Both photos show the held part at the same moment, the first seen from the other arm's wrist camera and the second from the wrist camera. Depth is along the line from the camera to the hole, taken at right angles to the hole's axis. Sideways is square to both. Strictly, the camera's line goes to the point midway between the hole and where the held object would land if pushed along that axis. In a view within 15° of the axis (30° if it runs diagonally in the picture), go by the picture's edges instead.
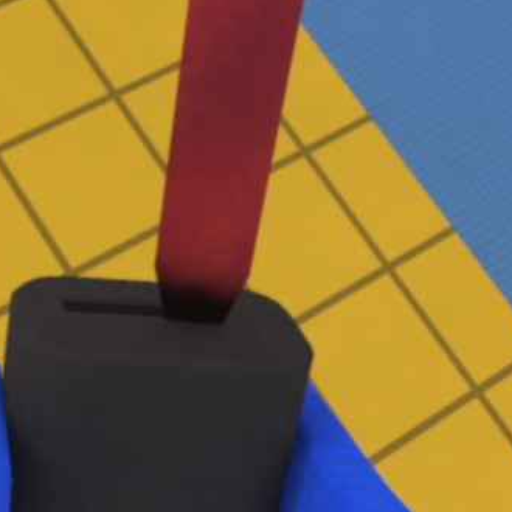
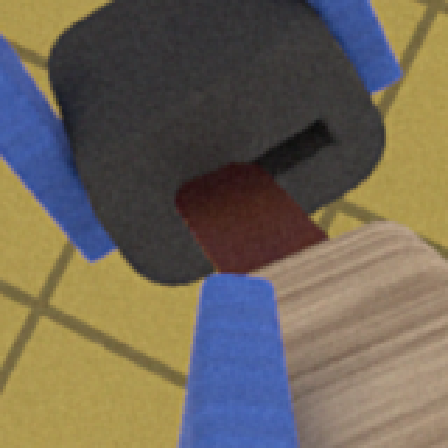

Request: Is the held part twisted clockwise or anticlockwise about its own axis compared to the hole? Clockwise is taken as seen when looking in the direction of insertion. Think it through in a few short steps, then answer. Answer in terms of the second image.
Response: Across its tip, its midline runs from [181, 185] to [234, 163]
Matched to the hole, that would run from [184, 189] to [232, 159]
So it's rolled about 10° clockwise
Final answer: clockwise
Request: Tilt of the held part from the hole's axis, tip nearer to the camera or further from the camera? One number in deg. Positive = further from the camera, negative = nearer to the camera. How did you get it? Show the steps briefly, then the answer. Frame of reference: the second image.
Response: Tip at [208, 174]
50 mm back along its center line: [284, 270]
If it were straight, that would be at [309, 390]
The difference has a component of 108.3 px nearer to the camera
At about 8.62 px/mm, that's 108.3 / 8.62 = 12.6 mm
Its rear end leans asin(12.6 / 50) = 15° that way, so its tip points further from the camera
Final answer: 15
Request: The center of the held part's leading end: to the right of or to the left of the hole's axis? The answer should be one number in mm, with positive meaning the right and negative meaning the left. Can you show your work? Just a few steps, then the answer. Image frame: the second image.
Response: Tip at [208, 174], hole at [281, 160]
Gap along the axis ≈ 0.4 mm
Pushed straight in, it lands at [207, 173]
Its miss has a component of 71.9 px to the left
Scale that way ≈ 8.21 px/mm
Offset = 71.9 / 8.21 = 8.8 mm
Final answer: -8.8
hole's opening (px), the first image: [119, 306]
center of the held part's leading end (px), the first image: [193, 321]
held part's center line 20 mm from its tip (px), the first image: [215, 182]
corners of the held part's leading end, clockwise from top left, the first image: [164, 316], [221, 322], [221, 325], [164, 319]
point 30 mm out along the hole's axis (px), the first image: [154, 67]
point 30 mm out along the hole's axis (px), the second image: [346, 276]
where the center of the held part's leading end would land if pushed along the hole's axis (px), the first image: [192, 323]
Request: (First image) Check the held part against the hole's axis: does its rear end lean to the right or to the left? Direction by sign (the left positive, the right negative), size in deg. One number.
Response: 1
